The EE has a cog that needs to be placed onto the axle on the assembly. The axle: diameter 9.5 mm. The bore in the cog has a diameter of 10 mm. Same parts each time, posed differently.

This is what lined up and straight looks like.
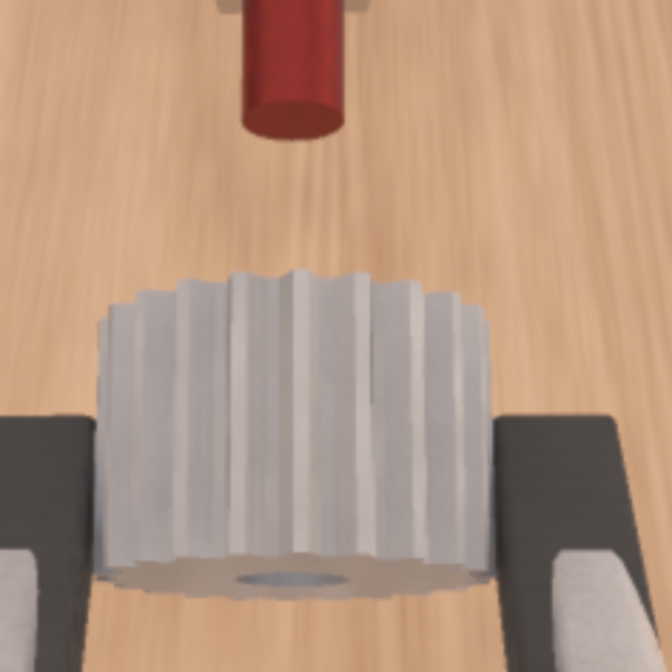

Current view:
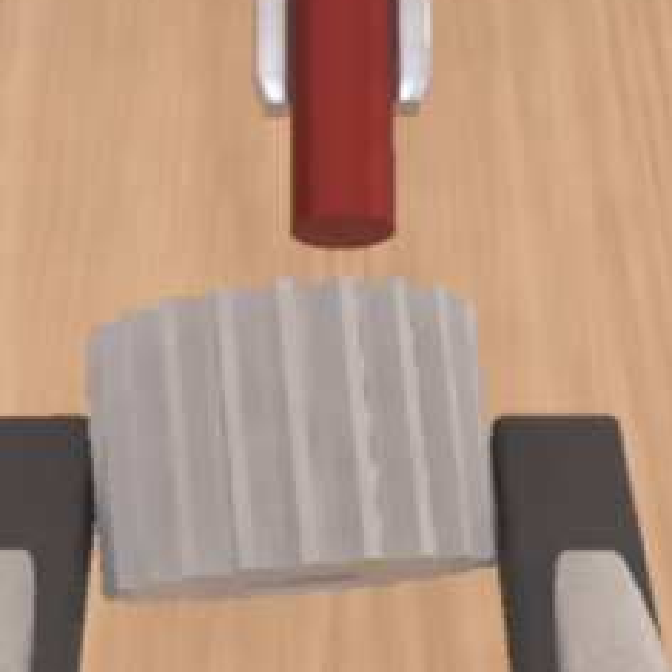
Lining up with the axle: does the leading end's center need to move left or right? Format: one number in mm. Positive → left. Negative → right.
-6
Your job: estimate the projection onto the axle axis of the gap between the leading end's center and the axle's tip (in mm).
9 mm
